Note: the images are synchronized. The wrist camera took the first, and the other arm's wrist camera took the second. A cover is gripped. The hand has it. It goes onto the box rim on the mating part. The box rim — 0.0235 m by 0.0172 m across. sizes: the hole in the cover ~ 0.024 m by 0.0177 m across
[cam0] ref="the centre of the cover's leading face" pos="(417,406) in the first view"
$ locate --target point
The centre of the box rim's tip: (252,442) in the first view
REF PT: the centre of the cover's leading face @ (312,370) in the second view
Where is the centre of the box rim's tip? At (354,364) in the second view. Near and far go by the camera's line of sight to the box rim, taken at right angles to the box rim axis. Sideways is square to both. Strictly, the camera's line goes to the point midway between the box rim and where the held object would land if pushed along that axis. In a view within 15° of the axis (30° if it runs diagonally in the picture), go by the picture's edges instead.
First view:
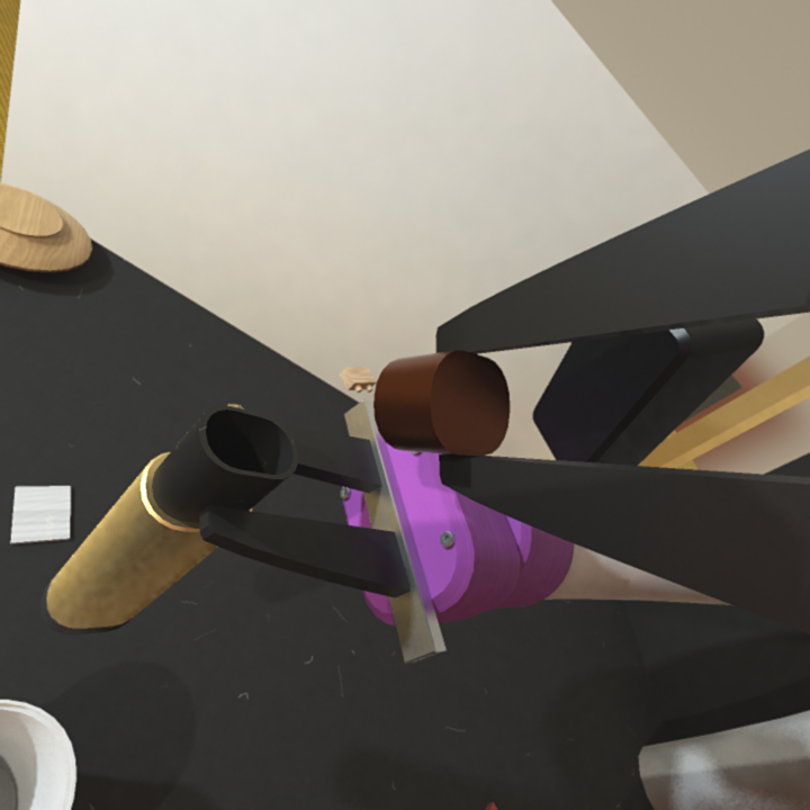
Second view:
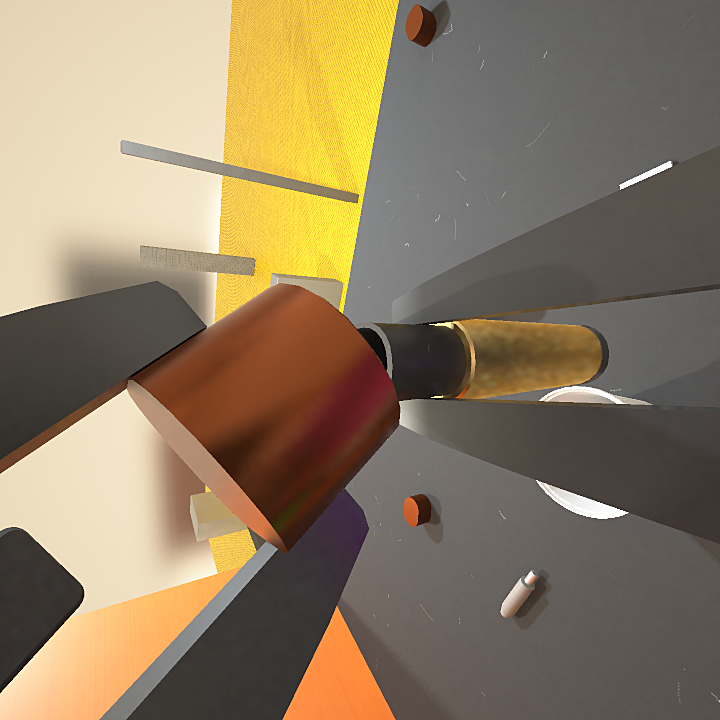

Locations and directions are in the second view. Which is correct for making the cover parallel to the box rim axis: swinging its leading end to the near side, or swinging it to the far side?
Far side
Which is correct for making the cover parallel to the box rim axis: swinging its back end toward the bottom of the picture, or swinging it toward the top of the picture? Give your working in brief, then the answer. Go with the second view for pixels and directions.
Leading end at (312,370)
10 mm back along its center line: (247,425)
If it were straight, that would be at (230,374)
The difference has a component of 52.9 px toward the bottom of the picture
At about 9.46 px/mm, that's 52.9 / 9.46 = 5.6 mm
Its back end leans asin(5.6 / 10) = 34° that way, so its leading end points toward the top of the picture
So: Up
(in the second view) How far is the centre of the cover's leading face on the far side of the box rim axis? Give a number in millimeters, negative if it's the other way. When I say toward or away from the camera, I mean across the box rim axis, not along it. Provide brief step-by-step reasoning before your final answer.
The second view: leading end at (312,370), box rim at (354,364)
The first view: leading end at (417,406), box rim at (252,442)
Let g be the gap along the axis, d the offset away from the second view's camera, and s the offset downward in the second view
s ≈ 0.6 mm
In the second view it looks 5.1 mm out along the axis: 0.79 g + 0.61 d = 5.1
In the first view it looks 30.7 mm out along the axis: 0.71 g - 0.46 d - 0.54 s = 30.7
Solving: g = 26.7 mm, d = -26.2 mm
So: -26.2
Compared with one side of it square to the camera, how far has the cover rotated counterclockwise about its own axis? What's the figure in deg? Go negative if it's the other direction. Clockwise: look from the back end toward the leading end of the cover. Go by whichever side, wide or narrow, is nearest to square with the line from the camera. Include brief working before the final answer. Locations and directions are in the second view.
Across its leading end, its midline runs from (258,298) to (361,435)
Square to the camera, that would run from (254,303) to (368,435)
So it's rolled about 10° clockwise
So: -10
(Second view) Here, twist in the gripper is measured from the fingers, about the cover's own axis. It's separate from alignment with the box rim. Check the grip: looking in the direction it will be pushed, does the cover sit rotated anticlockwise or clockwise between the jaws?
It sits rotated clockwise between the jaws.
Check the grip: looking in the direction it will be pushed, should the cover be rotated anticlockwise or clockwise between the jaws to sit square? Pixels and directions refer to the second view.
It should be rotated anticlockwise between the jaws.
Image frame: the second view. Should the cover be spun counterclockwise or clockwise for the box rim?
Clockwise
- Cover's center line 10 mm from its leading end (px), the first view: (451,405)
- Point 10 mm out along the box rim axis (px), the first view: (277,417)
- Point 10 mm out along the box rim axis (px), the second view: (315,366)
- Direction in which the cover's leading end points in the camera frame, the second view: [0.64, -0.59, 0.49]
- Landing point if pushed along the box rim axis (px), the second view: (454,363)
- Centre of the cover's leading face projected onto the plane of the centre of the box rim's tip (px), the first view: (344,463)
